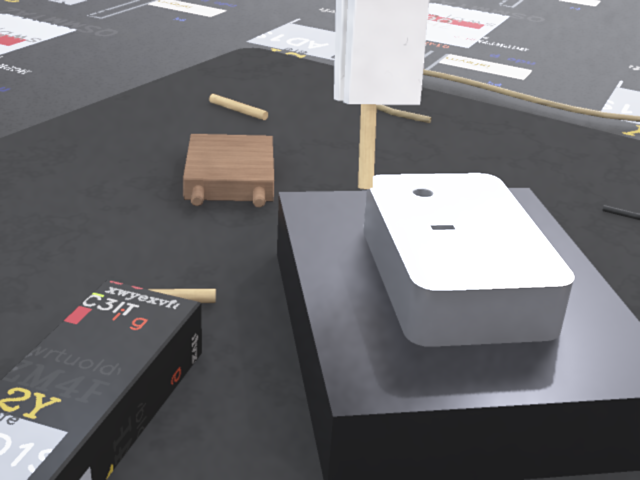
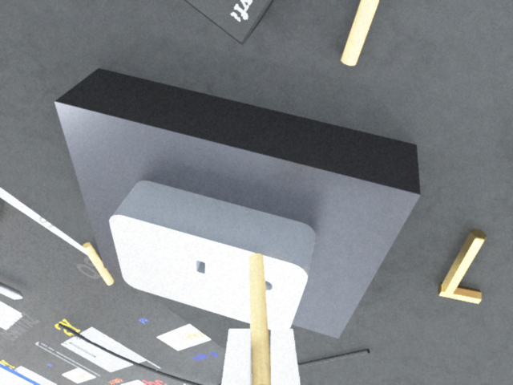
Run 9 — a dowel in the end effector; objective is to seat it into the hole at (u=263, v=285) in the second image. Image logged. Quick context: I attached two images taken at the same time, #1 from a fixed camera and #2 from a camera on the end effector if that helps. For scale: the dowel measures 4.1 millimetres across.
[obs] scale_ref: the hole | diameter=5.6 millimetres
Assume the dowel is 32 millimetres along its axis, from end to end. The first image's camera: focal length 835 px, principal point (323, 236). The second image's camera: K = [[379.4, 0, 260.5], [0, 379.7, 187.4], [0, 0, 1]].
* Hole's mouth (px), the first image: (422, 192)
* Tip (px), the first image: (365, 187)
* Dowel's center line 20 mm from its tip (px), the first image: (368, 112)
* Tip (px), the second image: (256, 257)
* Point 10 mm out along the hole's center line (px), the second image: (254, 315)
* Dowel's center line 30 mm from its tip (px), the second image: (261, 378)
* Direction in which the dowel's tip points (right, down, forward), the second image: [-0.05, -0.71, 0.70]
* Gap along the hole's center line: 3 mm
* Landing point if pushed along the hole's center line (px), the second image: (259, 247)
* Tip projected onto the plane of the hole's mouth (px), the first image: (364, 199)
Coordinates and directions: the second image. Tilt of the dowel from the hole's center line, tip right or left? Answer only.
Left
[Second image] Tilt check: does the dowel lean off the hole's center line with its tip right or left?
Left
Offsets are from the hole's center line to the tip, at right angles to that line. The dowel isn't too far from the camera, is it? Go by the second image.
No, it isn't.
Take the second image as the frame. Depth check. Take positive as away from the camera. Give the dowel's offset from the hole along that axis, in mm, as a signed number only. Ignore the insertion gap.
-17
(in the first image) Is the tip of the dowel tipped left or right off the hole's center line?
Right
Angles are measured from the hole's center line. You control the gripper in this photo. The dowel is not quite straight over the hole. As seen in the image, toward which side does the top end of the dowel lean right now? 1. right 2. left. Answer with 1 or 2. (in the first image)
2
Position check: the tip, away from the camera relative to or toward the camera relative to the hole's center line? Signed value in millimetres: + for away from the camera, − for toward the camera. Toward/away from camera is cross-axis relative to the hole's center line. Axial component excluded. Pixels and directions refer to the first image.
-8
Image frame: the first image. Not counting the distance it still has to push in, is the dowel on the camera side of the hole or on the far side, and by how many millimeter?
On the camera side, 8 mm.
